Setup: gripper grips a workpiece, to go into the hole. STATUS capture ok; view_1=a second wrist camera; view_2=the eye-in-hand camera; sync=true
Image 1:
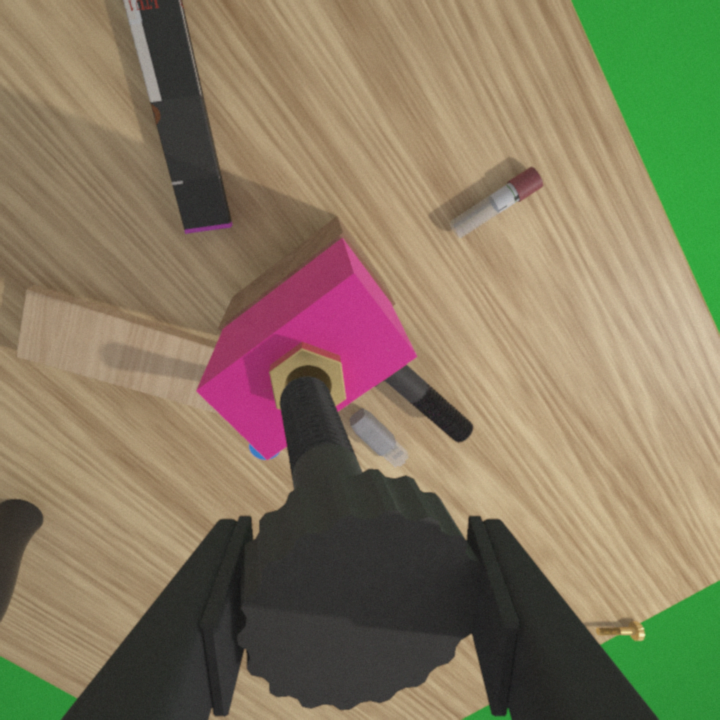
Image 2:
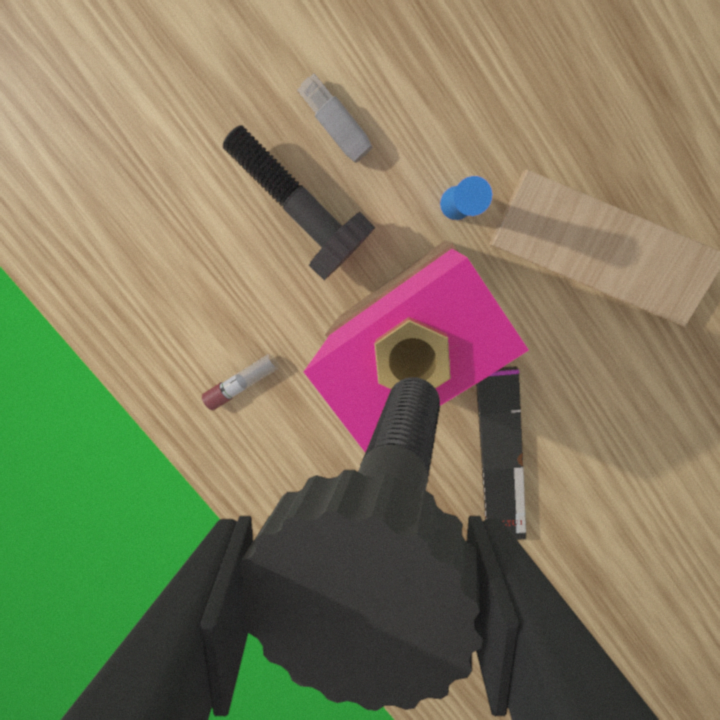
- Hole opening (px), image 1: [308, 386]
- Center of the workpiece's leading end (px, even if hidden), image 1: [305, 399]
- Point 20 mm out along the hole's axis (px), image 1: [308, 415]
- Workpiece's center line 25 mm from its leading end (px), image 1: [316, 438]
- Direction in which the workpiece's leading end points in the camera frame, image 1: [-0.21, -0.33, 0.92]
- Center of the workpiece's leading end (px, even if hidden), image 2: [414, 400]
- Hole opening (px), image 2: [412, 361]
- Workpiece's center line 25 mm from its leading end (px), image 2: [403, 439]
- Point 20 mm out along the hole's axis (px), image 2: [413, 378]
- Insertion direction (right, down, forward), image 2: [0.09, -0.26, 0.96]
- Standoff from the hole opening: 21.1 mm
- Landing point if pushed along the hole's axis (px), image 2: [413, 379]
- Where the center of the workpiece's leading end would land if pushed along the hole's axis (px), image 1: [305, 369]

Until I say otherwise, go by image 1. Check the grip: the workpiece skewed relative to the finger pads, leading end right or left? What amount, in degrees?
12.4 degrees left

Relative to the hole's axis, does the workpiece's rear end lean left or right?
Right

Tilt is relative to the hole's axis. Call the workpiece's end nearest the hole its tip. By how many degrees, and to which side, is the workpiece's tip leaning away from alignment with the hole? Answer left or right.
6.8 degrees, left

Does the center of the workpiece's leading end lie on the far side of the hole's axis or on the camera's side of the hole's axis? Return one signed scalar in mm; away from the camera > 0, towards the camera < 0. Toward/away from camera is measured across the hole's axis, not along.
-6.4

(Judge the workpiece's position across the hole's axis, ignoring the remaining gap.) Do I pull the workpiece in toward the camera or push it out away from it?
Push it out away from the camera, 6.4 mm.

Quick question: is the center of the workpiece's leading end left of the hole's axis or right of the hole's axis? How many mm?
1.0 mm left

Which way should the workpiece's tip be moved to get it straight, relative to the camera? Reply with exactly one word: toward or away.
toward

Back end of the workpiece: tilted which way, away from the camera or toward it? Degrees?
Toward the camera, 4.8°

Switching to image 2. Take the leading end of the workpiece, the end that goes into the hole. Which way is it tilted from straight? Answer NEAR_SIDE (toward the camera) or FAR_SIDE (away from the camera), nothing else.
NEAR_SIDE

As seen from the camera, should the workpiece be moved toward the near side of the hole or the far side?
near

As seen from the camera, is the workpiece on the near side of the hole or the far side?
far
